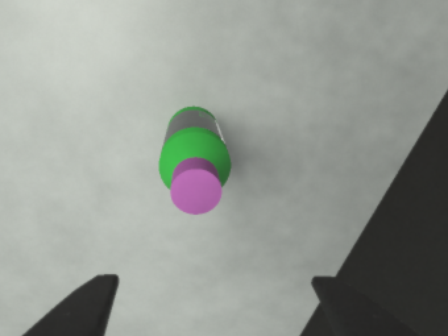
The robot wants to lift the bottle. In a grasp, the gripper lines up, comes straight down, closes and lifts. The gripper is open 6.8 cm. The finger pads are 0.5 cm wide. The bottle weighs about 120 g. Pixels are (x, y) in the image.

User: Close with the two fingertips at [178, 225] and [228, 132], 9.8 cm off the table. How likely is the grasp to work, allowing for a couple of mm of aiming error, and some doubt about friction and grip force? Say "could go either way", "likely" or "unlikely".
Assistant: likely
